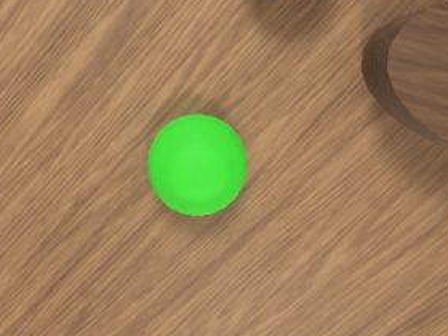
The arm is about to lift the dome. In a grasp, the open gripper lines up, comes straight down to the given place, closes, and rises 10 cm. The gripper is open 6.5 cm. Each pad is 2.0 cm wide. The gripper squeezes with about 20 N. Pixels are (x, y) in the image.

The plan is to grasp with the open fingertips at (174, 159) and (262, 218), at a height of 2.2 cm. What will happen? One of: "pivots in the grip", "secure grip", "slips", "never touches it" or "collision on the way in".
collision on the way in
